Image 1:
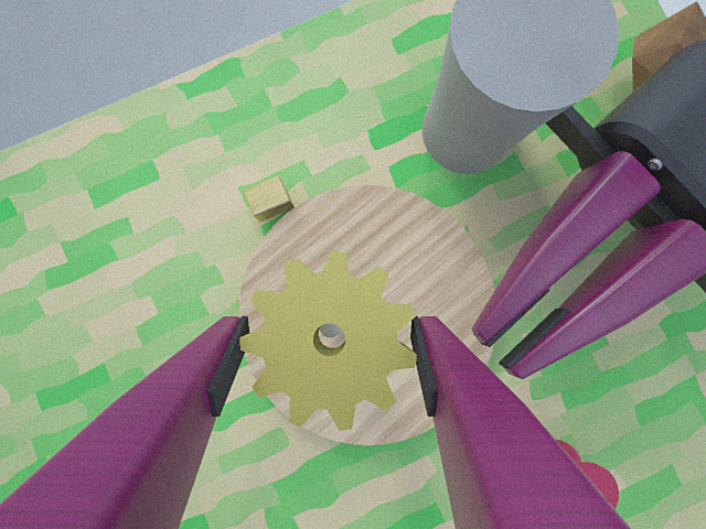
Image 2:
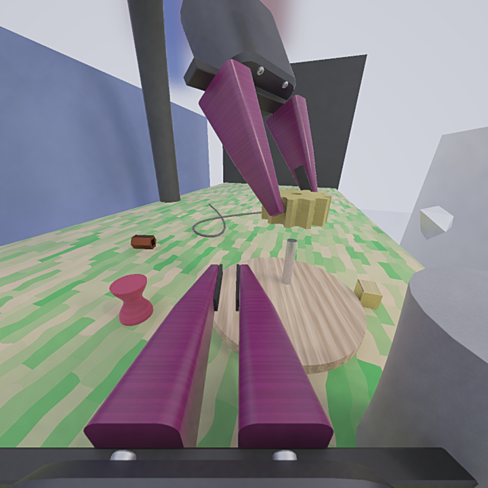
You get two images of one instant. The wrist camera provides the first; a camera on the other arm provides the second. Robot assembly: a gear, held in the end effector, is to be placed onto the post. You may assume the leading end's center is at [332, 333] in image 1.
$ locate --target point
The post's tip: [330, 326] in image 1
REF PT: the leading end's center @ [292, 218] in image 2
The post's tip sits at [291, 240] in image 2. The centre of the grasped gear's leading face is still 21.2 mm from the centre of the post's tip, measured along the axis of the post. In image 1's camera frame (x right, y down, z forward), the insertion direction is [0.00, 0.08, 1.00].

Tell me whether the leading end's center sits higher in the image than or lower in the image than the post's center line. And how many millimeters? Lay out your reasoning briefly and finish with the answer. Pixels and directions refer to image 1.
Leading end at [332, 333], post at [330, 326]
Gap along the axis ≈ 21.2 mm
Pushed straight on, it lands at [335, 329]
Its miss has a component of 2.7 px down in the image
Scale that way ≈ 2.44 px/mm
Offset = 2.7 / 2.44 = 1.1 mm
Final answer: Lower, 1.1 mm
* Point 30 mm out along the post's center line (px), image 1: [325, 332]
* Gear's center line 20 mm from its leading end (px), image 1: [329, 339]
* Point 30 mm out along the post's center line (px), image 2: [296, 208]
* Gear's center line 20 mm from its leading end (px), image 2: [295, 195]
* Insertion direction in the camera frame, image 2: [-0.02, 0.92, 0.40]
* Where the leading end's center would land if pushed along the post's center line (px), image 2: [289, 240]
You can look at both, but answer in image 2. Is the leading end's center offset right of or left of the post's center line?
Left
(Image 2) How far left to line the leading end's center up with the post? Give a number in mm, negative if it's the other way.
-1.9
